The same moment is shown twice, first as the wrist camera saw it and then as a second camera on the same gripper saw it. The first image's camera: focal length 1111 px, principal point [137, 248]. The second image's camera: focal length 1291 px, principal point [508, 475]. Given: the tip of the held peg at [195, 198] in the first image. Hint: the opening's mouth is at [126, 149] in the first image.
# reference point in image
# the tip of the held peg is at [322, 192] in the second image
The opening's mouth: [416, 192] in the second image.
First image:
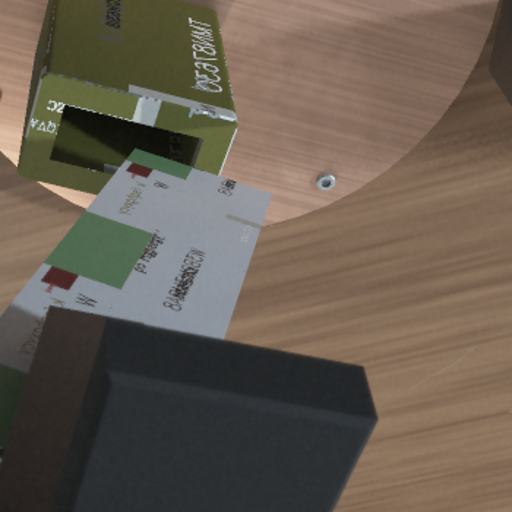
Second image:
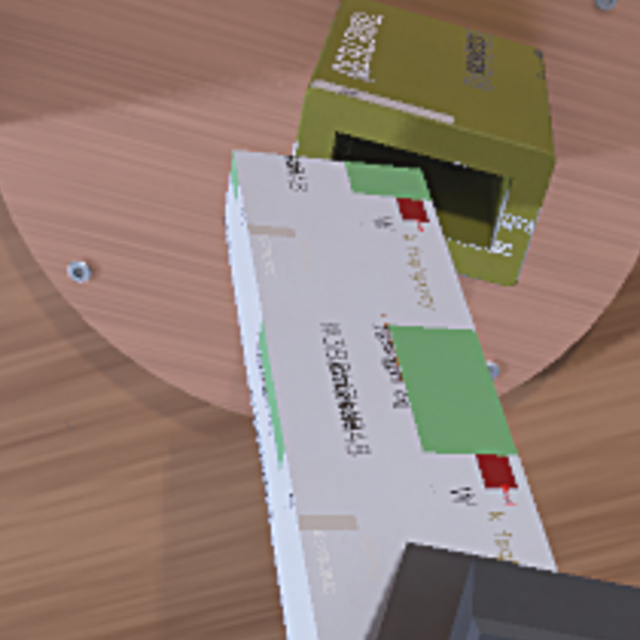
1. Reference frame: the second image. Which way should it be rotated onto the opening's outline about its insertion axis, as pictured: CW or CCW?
CW
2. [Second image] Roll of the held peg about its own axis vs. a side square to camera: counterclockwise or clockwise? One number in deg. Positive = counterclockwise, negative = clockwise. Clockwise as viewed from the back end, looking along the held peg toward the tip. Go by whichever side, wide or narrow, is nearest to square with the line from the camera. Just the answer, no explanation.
-21
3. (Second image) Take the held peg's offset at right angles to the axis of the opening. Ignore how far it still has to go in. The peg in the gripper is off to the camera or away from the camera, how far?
To the camera, 1.2 mm.
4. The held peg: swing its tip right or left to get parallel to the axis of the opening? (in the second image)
Right
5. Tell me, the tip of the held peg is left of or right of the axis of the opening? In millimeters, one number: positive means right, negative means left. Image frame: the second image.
-14.9
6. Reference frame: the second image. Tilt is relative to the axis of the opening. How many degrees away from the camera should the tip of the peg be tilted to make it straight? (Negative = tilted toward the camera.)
9°
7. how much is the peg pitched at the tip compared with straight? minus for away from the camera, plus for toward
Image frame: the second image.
+9°
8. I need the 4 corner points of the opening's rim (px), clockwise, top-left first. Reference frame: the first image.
[64, 104], [203, 139], [184, 192], [49, 159]
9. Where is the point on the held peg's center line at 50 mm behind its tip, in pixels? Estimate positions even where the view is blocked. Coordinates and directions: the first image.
[144, 291]
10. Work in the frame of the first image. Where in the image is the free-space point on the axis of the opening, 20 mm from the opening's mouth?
[126, 198]
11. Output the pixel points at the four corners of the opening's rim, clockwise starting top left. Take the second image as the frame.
[336, 131], [513, 178], [491, 250], [319, 206]
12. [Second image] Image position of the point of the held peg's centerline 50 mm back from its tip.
[374, 406]
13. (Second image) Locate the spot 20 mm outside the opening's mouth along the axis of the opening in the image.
[409, 241]
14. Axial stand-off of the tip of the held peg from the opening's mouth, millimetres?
12.0 mm
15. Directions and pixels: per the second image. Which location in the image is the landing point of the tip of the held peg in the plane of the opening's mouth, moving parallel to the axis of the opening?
[330, 165]
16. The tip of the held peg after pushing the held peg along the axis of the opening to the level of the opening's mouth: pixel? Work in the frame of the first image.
[192, 168]
